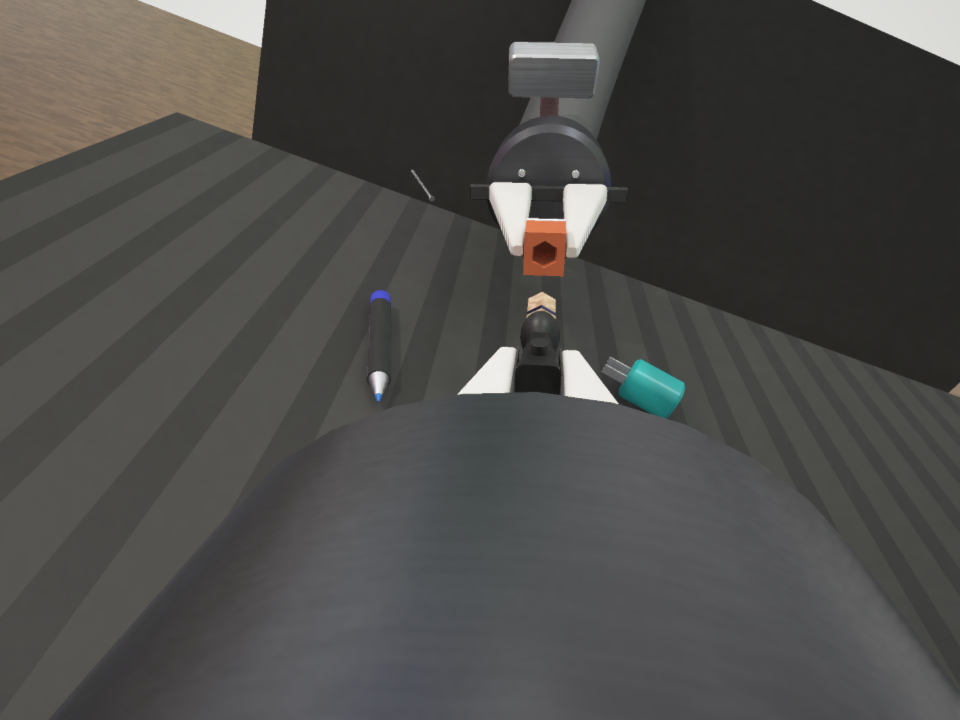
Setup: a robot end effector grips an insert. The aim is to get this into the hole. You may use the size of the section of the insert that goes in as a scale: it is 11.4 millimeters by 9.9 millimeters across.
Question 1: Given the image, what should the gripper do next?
It's lined up and straight, so slide it straight in.
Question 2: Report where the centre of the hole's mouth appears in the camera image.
(544, 254)
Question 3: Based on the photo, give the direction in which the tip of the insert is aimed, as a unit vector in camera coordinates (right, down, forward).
[0.11, -0.49, 0.87]
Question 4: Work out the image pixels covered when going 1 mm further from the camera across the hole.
2.1
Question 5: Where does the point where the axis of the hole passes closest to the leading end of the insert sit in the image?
(541, 305)
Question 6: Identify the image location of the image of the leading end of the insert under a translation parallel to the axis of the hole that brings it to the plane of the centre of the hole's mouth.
(544, 254)
